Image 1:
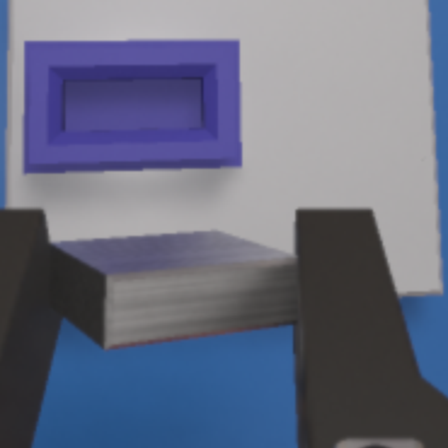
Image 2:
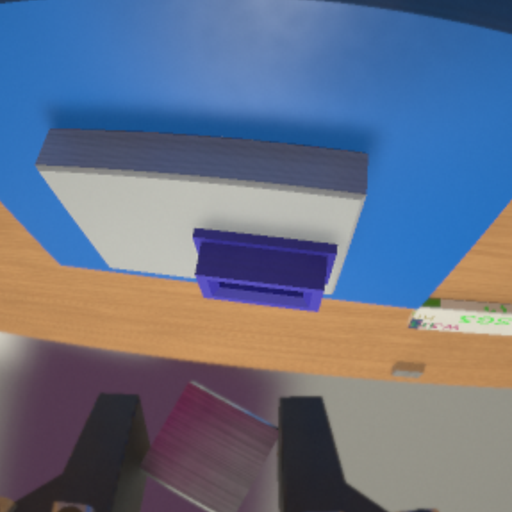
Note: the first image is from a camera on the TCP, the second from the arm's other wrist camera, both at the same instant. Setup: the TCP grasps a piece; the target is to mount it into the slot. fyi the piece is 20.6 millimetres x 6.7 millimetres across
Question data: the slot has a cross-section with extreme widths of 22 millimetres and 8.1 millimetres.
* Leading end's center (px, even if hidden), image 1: (134, 264)
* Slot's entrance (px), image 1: (133, 103)
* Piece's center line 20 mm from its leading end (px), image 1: (206, 299)
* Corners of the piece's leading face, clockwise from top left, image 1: (52, 246), (210, 234), (209, 280), (50, 297)
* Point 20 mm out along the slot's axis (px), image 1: (133, 101)
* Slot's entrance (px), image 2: (259, 294)
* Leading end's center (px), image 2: (236, 406)
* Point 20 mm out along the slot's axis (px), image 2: (248, 371)
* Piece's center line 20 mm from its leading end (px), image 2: (187, 492)
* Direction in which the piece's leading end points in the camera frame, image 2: [0.48, -0.81, 0.33]
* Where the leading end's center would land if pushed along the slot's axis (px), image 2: (257, 265)
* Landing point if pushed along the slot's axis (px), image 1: (135, 230)
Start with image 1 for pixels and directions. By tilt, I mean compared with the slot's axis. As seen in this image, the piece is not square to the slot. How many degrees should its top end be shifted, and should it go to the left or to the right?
21 degrees, to the left
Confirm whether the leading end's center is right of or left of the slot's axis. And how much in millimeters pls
Right, 0.6 mm
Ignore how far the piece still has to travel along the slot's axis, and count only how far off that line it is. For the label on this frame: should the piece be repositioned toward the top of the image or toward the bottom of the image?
Top
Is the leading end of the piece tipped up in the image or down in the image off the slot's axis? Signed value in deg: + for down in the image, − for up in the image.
-1
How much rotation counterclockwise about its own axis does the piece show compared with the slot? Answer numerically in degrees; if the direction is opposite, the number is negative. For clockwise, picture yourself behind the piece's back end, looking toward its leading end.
-1
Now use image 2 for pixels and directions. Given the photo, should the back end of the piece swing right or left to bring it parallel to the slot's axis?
Right
